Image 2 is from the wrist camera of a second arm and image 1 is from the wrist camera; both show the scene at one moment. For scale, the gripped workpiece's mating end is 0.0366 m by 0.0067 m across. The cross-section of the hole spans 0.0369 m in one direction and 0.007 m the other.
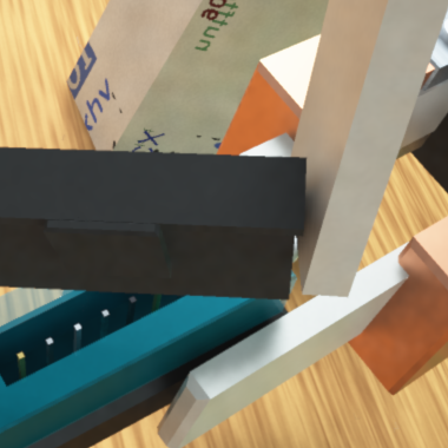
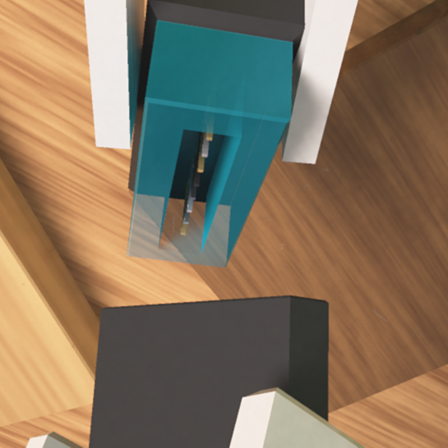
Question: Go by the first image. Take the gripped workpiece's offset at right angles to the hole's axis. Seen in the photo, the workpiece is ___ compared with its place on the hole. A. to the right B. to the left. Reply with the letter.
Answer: A
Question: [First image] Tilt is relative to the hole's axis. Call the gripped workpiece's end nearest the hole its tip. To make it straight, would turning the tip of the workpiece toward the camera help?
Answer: Yes
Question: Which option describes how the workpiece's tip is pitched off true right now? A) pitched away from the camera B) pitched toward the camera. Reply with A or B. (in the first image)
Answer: A
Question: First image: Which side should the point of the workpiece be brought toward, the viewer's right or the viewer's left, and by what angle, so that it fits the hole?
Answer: The viewer's left, 9°
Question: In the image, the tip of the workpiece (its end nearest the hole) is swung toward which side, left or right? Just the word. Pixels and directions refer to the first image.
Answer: right
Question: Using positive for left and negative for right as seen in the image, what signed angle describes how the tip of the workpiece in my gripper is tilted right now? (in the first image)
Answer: -9°
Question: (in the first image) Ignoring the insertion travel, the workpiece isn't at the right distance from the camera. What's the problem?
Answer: It's too close to the camera.
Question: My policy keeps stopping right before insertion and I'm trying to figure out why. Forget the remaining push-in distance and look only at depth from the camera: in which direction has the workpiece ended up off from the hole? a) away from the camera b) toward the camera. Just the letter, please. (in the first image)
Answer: b
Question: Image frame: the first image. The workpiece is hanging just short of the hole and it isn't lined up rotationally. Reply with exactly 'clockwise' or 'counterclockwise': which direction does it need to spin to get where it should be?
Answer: counterclockwise
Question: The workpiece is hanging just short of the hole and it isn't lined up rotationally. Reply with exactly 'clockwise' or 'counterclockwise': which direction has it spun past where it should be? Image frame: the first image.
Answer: clockwise
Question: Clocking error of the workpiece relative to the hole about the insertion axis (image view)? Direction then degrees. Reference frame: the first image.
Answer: CW 35 deg
